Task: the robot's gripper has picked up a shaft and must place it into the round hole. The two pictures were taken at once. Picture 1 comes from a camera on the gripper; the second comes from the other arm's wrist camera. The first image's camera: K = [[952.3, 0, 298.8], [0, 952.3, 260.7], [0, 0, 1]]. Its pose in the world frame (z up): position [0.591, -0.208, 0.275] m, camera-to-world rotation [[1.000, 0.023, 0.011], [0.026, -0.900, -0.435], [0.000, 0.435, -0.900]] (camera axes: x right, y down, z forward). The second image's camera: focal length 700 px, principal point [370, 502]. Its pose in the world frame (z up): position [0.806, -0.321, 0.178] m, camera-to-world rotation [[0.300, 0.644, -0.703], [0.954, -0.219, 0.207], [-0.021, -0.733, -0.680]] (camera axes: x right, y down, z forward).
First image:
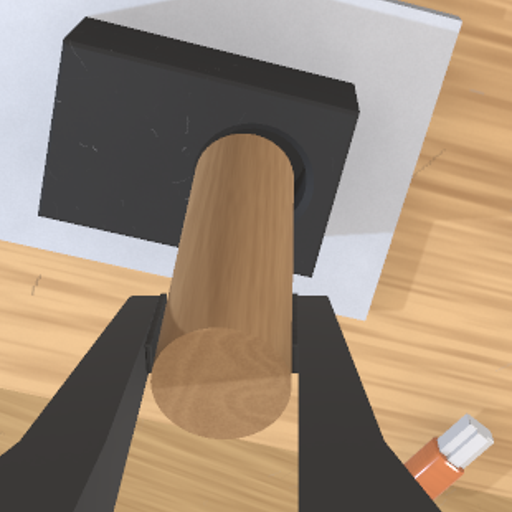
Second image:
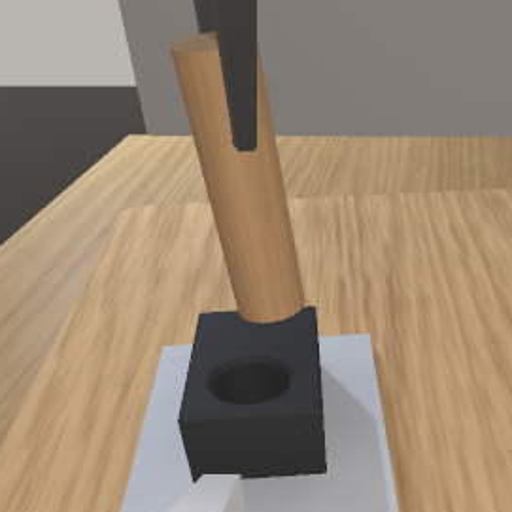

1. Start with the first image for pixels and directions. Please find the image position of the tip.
[244, 179]
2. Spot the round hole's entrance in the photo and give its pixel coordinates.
[252, 182]
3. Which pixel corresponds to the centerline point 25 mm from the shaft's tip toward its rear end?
[238, 230]
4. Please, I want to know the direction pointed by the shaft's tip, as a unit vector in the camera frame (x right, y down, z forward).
[0.00, -0.51, 0.86]
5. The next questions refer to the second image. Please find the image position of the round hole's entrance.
[251, 378]
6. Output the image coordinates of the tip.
[271, 305]
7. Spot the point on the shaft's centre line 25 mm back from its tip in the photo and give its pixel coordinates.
[256, 234]
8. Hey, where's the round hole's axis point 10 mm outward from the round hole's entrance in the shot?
[247, 355]
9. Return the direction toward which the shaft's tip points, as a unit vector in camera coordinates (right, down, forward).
[0.10, 0.71, 0.70]
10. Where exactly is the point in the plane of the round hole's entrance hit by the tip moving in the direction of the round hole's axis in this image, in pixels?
[280, 372]
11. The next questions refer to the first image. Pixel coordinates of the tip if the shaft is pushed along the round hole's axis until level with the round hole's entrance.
[249, 142]
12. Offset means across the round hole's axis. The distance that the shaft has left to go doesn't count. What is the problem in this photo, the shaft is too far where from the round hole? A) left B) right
A
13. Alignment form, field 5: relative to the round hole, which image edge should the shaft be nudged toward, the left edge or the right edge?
Right edge
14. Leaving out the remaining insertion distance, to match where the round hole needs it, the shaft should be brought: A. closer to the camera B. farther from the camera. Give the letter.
B
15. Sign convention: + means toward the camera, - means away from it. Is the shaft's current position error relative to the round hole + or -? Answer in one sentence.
The error is +.
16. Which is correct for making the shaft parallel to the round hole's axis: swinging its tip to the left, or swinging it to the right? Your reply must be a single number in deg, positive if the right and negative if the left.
0.7
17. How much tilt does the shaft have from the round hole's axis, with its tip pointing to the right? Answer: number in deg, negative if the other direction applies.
-0.7
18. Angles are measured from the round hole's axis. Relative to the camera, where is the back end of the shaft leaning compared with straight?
Away from the camera
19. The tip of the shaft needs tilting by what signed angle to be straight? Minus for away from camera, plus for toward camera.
-4.9°
